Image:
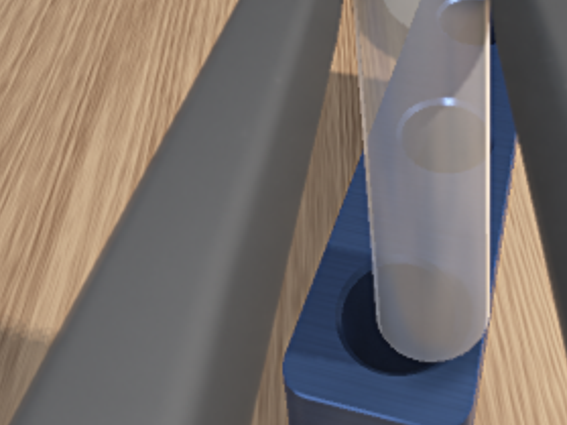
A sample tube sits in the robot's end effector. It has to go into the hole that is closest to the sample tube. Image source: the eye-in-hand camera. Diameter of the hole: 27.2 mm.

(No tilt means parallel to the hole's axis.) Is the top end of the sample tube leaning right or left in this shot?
Left.
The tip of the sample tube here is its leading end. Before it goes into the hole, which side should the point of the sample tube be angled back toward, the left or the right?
It should be angled back toward the left.
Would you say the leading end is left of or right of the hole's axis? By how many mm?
Right, 8.2 mm
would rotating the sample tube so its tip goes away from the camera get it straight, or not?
yes
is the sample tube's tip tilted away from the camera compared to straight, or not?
no
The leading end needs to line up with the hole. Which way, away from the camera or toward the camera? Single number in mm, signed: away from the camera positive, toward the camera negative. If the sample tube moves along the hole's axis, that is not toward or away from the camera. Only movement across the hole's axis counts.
+1.6
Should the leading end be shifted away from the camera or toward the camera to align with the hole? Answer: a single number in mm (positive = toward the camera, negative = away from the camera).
-1.6
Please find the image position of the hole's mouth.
[398, 311]
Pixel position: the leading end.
[433, 313]
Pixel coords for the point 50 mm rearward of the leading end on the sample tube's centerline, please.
[426, 138]
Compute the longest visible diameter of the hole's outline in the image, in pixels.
114 px
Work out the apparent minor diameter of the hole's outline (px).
109 px
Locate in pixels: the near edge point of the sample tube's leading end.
[431, 359]
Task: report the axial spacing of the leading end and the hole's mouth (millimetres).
2.3 mm
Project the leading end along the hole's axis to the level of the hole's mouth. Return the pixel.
[432, 318]
